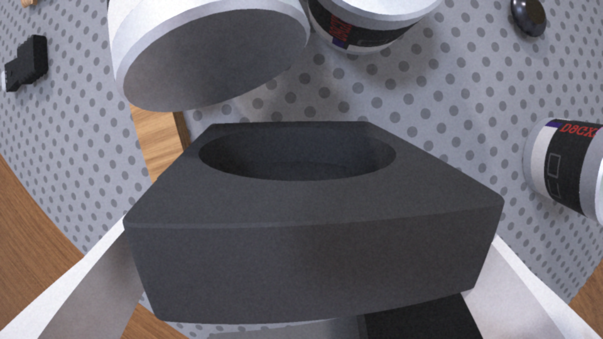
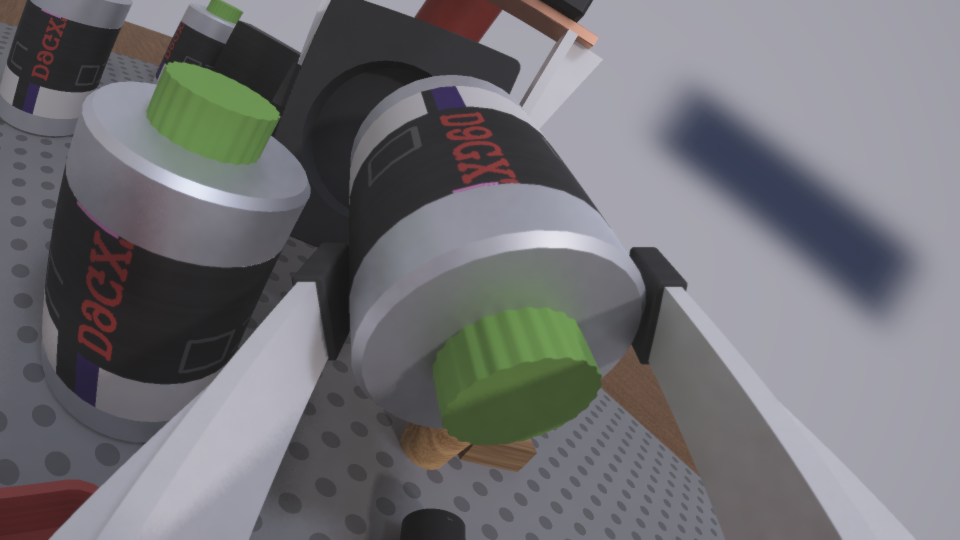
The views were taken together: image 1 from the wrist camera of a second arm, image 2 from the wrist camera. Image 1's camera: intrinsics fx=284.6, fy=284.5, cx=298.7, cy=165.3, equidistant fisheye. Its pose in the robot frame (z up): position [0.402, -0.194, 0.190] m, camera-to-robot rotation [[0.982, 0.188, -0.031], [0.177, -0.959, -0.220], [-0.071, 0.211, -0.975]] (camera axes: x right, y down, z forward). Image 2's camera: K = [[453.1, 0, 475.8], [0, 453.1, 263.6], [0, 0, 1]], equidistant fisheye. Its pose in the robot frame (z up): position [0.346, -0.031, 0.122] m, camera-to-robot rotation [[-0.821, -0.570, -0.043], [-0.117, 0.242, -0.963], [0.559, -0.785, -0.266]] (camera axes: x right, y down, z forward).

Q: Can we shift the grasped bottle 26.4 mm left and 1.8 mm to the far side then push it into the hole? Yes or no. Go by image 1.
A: No. That move goes the wrong way. Swing the grasped bottle's rear end 18° right and 23° to the near side, pivoting on its leading end. Move the grasped bottle 26.4 mm right and 1.8 mm to the far side. Then push it straight in.
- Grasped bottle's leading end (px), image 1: x=217, y=70
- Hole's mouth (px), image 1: x=297, y=145
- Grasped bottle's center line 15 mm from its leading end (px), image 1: x=206, y=34
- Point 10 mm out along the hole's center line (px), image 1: x=297, y=117
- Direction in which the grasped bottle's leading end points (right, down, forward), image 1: [0.35, 0.94, -0.04]
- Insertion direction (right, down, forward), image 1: [-0.01, 0.95, 0.32]
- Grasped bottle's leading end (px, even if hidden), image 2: x=444, y=162
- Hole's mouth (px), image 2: x=382, y=142
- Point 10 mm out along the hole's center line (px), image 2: x=378, y=142
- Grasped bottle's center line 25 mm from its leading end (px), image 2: x=457, y=202
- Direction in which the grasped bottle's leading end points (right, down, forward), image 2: [-0.21, -0.66, 0.72]
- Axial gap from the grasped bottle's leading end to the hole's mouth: 26.4 mm
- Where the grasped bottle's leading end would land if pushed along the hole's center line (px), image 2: x=444, y=160
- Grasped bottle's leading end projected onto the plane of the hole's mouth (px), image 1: x=221, y=149

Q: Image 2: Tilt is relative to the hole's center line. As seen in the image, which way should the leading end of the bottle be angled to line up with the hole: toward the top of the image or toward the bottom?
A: bottom
